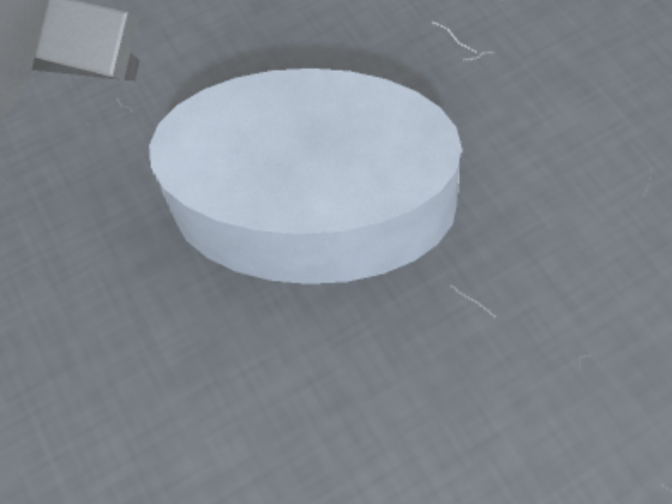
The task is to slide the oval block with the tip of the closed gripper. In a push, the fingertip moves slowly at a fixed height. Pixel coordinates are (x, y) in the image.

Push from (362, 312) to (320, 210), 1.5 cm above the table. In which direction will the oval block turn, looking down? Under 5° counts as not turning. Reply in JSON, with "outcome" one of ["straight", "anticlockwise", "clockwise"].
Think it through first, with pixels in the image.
In the image, it goes mostly up.
The center of mass is at (309, 176). Projected to the push's height, it's at (311, 185).
The push's line passes through the center of mass.
Pushing up, through the center of mass, slides it with almost no turn.
Answer: {"outcome": "straight"}
